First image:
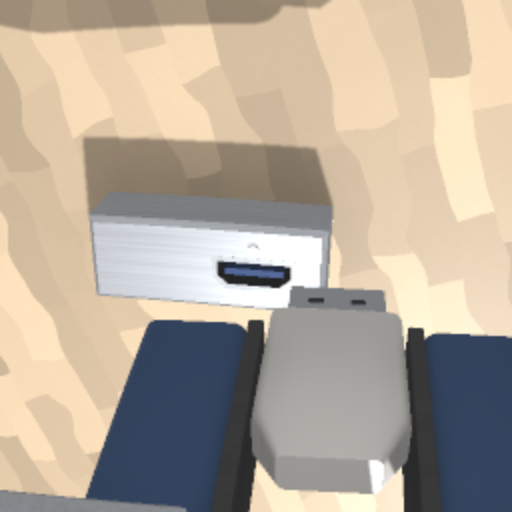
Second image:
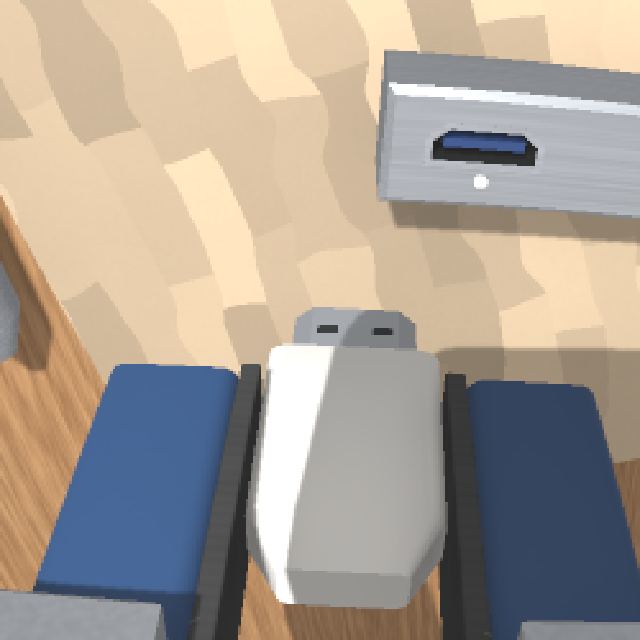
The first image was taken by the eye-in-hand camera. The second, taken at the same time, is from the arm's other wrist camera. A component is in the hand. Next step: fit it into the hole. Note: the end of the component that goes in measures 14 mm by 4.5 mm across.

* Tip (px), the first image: (337, 300)
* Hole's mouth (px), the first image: (253, 274)
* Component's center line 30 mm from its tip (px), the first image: (331, 426)
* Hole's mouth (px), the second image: (485, 147)
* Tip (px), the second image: (355, 323)
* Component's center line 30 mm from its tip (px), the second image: (346, 518)
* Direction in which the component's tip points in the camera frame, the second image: [0.03, -0.67, 0.74]
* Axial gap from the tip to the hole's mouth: 2.60 cm
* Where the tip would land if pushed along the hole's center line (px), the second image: (353, 208)
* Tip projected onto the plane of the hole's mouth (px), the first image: (346, 230)

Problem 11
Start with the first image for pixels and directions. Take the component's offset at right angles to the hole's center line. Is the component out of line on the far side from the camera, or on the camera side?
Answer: On the camera side, 13.7 mm.

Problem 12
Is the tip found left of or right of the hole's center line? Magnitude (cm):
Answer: Right, 1.47 cm

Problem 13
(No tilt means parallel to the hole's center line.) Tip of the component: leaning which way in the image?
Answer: Left

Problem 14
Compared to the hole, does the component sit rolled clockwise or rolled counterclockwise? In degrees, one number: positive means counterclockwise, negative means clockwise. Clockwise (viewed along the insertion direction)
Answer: 1

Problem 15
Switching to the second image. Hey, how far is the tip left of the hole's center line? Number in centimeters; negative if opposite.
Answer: 1.89
